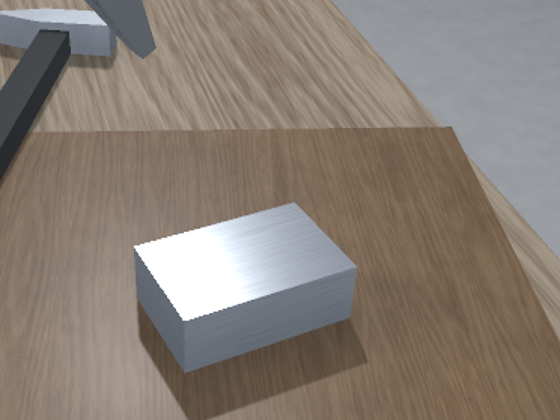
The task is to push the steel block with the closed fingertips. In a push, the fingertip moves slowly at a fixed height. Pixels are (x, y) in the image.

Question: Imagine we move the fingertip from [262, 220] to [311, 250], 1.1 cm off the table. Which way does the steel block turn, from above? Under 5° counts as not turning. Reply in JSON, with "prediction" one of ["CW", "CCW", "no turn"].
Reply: {"prediction": "CW"}
